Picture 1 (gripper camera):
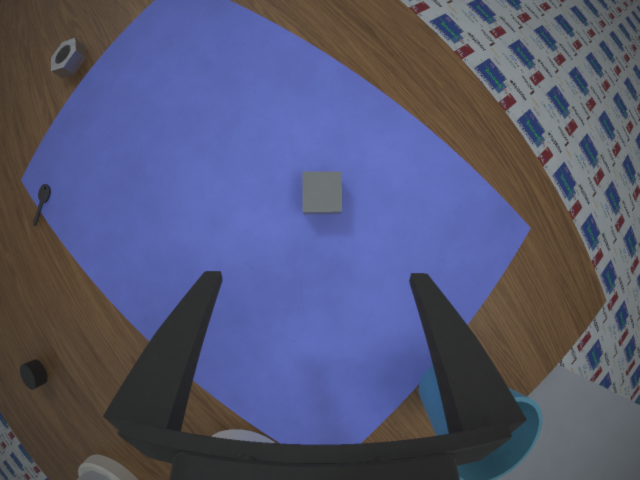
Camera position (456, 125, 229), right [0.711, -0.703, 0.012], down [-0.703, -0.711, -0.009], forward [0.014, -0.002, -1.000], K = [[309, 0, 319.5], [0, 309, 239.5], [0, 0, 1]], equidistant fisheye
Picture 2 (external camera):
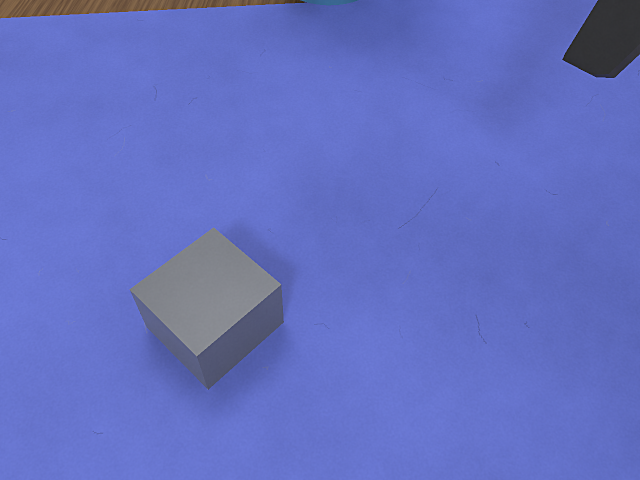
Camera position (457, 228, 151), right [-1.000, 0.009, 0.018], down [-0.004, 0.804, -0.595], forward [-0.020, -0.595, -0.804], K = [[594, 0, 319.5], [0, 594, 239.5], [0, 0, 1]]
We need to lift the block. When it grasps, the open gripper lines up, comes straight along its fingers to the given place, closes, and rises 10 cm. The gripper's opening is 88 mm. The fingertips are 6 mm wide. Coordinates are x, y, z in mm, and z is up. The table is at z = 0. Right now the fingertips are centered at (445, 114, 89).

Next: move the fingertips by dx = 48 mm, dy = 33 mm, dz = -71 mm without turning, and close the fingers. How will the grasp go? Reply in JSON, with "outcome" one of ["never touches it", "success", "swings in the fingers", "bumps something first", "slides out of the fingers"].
{"outcome": "success"}
